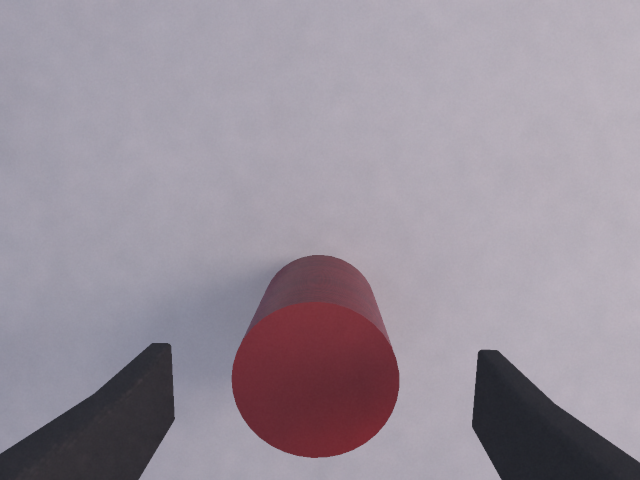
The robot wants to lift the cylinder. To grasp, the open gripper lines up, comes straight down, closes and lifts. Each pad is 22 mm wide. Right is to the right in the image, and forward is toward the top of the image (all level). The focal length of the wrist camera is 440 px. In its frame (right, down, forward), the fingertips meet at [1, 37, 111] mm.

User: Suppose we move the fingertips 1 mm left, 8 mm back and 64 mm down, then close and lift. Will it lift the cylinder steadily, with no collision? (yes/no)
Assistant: yes

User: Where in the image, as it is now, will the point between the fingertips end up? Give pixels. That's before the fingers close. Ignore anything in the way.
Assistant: [322, 323]

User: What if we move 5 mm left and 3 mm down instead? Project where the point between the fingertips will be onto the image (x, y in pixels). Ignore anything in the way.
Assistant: [305, 380]
